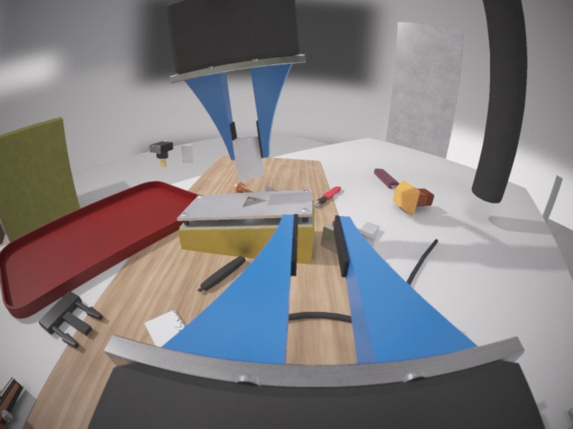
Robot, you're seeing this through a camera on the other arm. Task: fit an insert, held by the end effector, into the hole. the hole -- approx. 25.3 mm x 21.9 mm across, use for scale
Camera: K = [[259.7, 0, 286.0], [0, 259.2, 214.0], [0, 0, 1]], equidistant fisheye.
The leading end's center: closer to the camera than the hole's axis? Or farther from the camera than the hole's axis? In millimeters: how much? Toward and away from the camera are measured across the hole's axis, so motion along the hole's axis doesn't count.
Hard to tell from this view: somewhere between 6 mm closer and 4 mm farther. A closer look or another angle would help.

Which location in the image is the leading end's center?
(249, 176)

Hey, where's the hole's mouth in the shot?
(252, 201)

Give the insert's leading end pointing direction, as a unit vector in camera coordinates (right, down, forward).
[0.08, 0.89, 0.45]

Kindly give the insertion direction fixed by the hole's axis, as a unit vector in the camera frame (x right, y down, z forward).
[0.08, 0.89, 0.45]

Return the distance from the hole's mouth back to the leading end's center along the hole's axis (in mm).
24 mm

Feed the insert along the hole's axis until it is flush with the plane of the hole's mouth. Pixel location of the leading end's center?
(252, 201)
